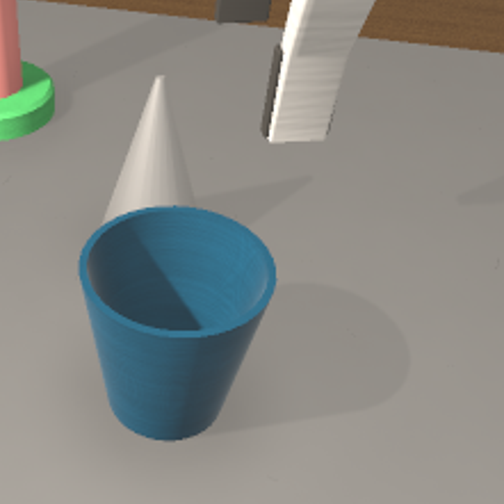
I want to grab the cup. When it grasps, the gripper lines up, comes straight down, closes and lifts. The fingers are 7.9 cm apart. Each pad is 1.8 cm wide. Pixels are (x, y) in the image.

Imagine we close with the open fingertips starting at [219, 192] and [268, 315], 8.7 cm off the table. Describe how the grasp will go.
The fingers miss it, and close on air.
